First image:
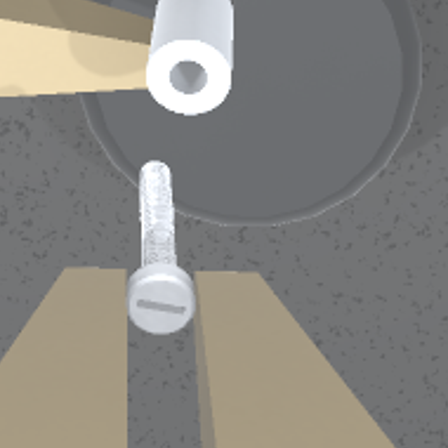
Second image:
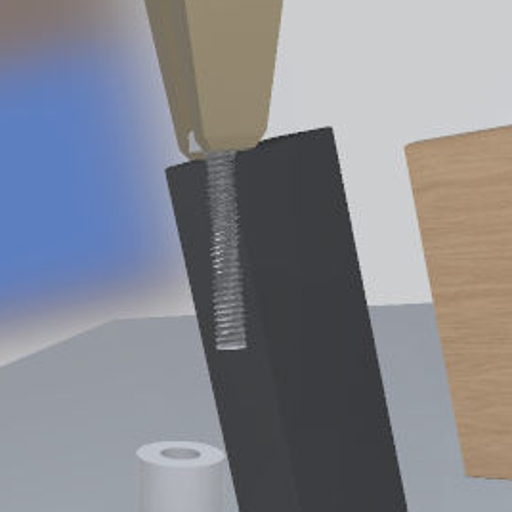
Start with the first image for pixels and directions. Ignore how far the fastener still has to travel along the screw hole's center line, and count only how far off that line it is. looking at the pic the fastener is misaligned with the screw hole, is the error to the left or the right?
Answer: to the left

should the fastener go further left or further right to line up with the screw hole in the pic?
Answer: further right

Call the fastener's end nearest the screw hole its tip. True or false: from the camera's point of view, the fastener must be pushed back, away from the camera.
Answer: False

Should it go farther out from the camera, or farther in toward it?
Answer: Farther in toward the camera, 5 mm.

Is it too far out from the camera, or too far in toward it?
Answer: Too far out from the camera, 5 mm.

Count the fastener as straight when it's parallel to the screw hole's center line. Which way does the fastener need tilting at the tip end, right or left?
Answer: Right

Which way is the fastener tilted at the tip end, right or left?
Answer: Left

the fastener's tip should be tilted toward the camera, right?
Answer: yes

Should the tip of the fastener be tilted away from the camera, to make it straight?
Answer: No
